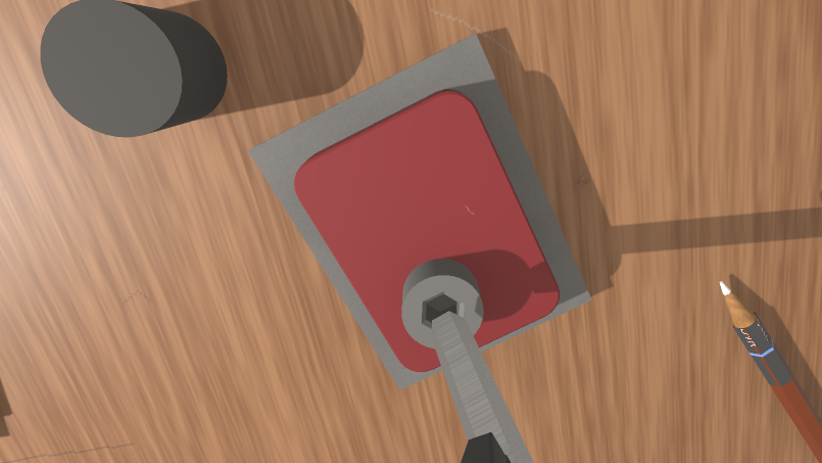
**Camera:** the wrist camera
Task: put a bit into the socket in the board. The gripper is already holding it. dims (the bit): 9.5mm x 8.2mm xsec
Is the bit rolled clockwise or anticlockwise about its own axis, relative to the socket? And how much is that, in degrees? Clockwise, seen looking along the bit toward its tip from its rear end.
anticlockwise, 1°

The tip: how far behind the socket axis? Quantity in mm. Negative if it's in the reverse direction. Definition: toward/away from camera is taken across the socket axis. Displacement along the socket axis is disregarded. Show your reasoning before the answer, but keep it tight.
Tip at x=447, y=326, socket at x=442, y=313
Gap along the axis ≈ 8.5 mm
Pushed straight in, it lands at x=445, y=311
Its miss has a component of 1.2 px toward the viewer
Scale that way ≈ 3.44 px/mm
Offset = 1.2 / 3.44 = 0.3 mm
So: -0.3

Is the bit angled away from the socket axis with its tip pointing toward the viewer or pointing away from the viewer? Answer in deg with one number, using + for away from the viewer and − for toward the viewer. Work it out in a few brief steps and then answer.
Tip at x=447, y=326
30 mm back along its center line: x=479, y=403
If it were straight, that would be at x=455, y=396
The difference has a component of 11.9 px away from the viewer
At about 4.25 px/mm, that's 11.9 / 4.25 = 2.8 mm
Its rear end leans asin(2.8 / 30) = 5° that way, so its tip points toward the viewer
So: -5

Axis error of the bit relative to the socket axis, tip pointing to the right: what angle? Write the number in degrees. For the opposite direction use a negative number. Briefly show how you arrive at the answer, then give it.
Tip at x=447, y=326
30 mm back along its center line: x=479, y=403
If it were straight, that would be at x=455, y=396
The difference has a component of 22.8 px to the right
At about 5.02 px/mm, that's 22.8 / 5.02 = 4.5 mm
Its rear end leans asin(4.5 / 30) = 9° that way, so its tip points to the left
So: -9
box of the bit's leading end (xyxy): [433, 312, 461, 339]
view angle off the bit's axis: 34°
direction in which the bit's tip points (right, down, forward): [-0.26, -0.41, 0.87]
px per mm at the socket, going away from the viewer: 3.4
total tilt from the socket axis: 10°
